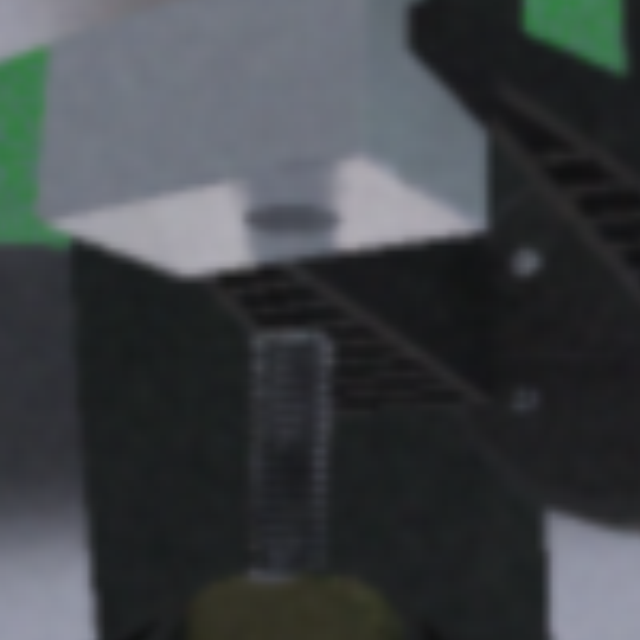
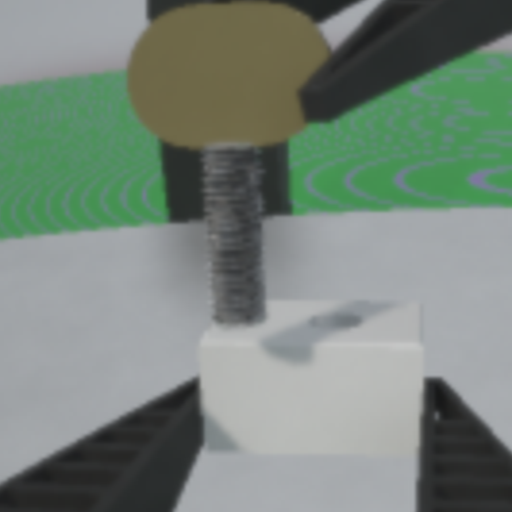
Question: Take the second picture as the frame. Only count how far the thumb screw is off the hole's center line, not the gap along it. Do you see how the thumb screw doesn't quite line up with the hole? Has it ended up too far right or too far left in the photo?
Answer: It's ended up too far left.

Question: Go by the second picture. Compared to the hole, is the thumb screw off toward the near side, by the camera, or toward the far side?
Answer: Toward the near side, 21 mm.

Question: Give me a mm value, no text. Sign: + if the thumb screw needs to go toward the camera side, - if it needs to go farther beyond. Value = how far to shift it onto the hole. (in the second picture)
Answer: -21
